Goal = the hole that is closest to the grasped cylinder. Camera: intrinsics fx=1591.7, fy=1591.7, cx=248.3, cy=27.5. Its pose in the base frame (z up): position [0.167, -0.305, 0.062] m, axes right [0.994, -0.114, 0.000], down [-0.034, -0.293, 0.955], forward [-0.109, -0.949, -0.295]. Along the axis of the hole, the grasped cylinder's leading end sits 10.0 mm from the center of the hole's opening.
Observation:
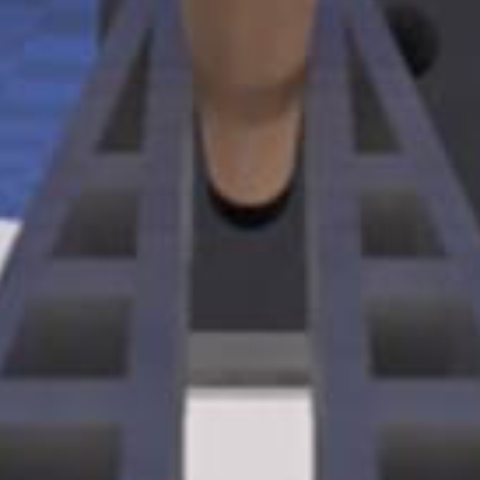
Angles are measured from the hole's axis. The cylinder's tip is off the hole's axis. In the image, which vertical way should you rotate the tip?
Down
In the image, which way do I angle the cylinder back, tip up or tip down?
Tip down
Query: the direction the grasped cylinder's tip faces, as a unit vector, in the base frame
[-0.11, -0.99, -0.04]
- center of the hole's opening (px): (249, 188)
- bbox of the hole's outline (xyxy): [207, 146, 292, 230]
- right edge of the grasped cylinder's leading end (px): (284, 162)
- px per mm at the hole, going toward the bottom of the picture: 12.1
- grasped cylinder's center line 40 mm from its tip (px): (248, 29)
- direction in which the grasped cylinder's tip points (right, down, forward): [0.00, 0.25, 0.97]
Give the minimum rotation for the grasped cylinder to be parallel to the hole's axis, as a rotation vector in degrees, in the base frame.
[-3, 0, 0]
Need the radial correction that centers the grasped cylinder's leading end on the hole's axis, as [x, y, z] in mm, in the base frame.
[0.0, 0.0, -0.1]
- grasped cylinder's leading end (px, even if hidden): (250, 162)
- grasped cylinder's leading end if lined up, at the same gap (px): (250, 162)
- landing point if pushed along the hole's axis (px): (249, 189)
